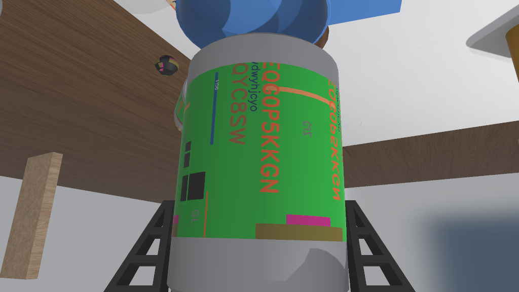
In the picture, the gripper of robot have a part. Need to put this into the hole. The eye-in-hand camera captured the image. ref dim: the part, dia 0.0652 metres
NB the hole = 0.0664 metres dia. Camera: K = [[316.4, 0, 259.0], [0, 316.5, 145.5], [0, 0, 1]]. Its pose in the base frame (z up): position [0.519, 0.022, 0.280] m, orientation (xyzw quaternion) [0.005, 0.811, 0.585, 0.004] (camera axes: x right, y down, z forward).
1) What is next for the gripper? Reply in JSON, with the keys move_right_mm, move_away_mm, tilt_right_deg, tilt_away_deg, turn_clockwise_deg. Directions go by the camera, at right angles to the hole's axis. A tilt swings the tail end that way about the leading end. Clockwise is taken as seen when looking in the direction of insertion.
{"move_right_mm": -4.4, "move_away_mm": -5.5, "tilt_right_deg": 2, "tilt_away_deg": -2, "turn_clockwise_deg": 0}
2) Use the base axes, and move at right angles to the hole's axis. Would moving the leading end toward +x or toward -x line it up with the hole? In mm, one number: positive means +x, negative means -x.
4.3
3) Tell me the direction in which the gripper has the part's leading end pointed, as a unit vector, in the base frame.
[-0.03, -0.03, -1.00]
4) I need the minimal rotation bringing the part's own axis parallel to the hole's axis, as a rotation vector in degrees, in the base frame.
[2, -2, 0]
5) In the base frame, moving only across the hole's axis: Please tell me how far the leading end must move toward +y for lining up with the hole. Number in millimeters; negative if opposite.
-5.6
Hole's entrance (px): (253, 22)
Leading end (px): (263, 75)
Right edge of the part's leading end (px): (331, 77)
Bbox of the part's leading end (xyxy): [194, 32, 333, 103]
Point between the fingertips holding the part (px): (259, 202)
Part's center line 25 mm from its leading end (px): (261, 127)
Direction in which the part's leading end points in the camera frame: [0.03, -0.96, 0.28]
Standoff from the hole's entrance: 24.2 mm
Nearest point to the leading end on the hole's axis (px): (253, 68)
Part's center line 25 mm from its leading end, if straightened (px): (263, 127)
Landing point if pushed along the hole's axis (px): (263, 30)
